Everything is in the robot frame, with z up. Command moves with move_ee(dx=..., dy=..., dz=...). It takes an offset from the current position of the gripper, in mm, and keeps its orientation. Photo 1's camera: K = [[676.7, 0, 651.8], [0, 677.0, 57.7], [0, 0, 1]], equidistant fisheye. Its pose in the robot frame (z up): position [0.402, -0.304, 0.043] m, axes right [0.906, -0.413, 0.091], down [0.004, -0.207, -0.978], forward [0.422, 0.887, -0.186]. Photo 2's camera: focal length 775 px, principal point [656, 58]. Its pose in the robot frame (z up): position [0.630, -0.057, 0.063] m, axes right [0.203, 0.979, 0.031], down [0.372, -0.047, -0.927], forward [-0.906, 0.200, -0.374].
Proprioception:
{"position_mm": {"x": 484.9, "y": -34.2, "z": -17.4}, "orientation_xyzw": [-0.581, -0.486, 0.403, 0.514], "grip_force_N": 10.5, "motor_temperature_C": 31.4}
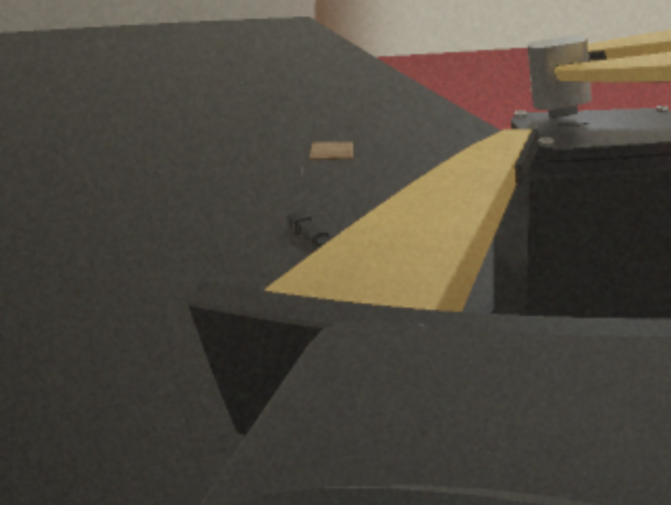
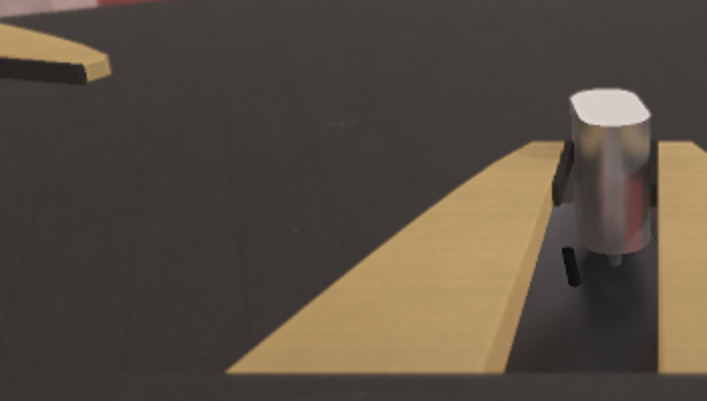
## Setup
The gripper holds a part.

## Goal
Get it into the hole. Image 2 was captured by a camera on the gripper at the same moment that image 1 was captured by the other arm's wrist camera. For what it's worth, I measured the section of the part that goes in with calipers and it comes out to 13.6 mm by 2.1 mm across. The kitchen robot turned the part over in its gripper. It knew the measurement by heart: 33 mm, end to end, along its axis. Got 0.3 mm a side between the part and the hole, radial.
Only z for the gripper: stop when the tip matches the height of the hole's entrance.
move_ee(dx=0.0, dy=0.0, dz=-1.1)

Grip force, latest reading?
10.5 N
